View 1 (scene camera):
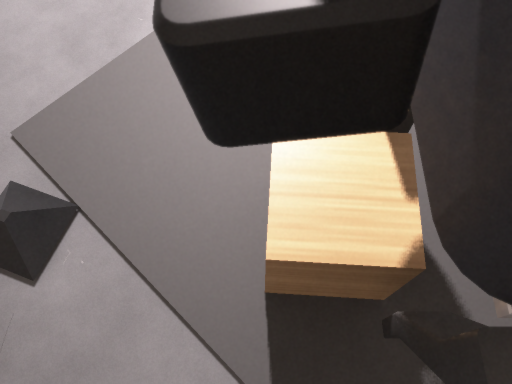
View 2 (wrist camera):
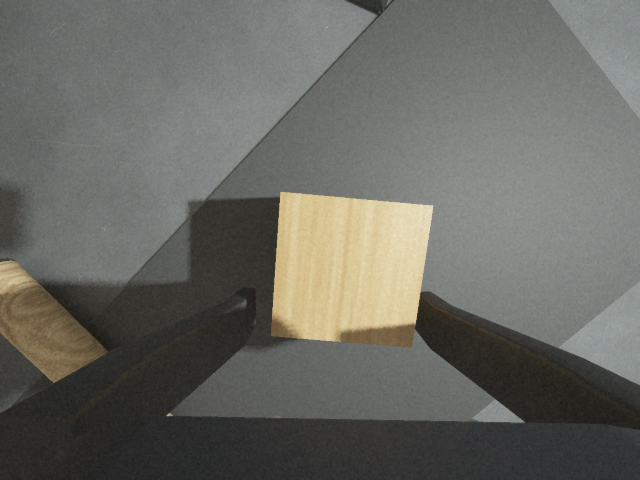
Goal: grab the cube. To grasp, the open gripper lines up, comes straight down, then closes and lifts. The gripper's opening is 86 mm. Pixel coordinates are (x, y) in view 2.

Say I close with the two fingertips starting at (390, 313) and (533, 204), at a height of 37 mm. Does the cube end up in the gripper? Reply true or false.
false
